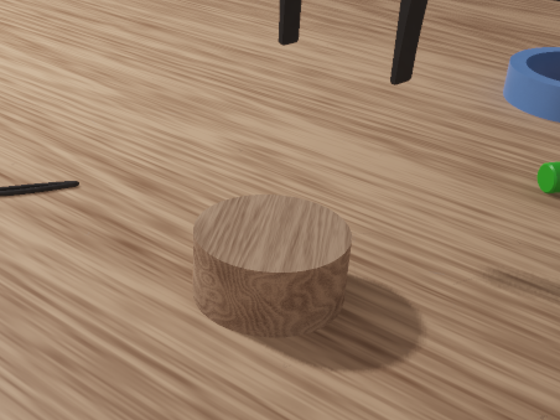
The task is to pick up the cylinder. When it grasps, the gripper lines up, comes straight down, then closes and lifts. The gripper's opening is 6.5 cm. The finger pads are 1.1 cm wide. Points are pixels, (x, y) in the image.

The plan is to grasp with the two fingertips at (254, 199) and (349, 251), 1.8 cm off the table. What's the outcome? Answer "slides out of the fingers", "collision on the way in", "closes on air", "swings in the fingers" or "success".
collision on the way in
